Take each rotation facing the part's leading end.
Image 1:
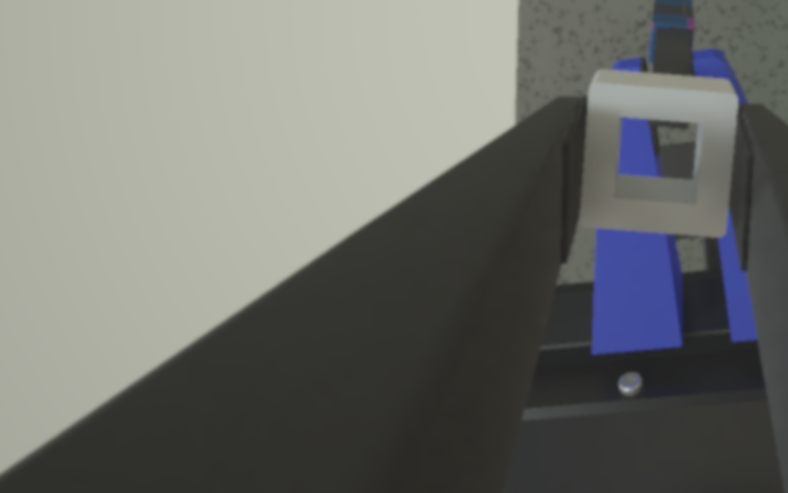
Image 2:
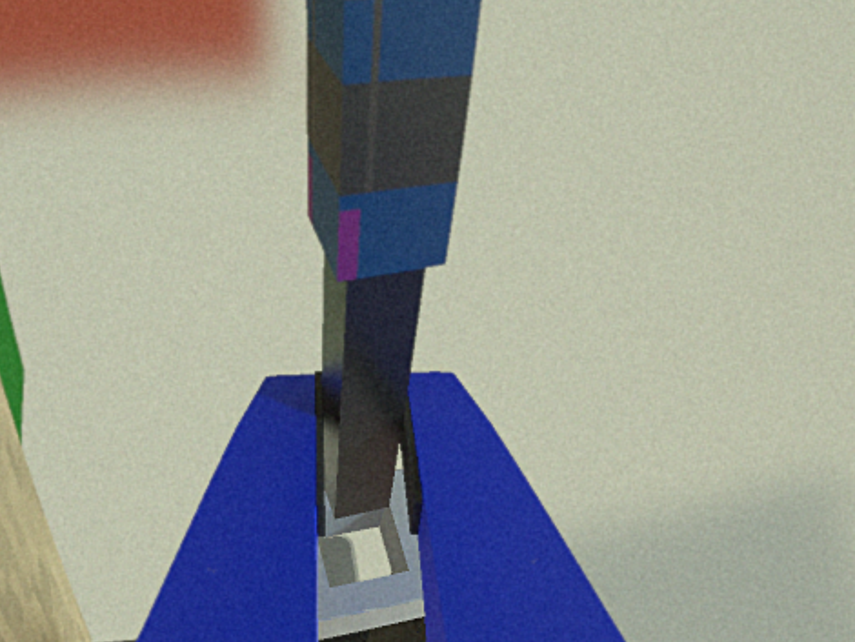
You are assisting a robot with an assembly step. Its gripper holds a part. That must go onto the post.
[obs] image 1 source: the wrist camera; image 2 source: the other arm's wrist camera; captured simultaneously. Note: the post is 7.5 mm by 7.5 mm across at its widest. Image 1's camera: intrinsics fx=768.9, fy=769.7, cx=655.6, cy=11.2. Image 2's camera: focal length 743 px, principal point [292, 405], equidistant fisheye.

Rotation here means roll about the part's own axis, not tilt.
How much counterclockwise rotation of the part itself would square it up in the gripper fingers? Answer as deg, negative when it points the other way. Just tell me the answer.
-2
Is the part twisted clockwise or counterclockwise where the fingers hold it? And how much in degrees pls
2 degrees counterclockwise
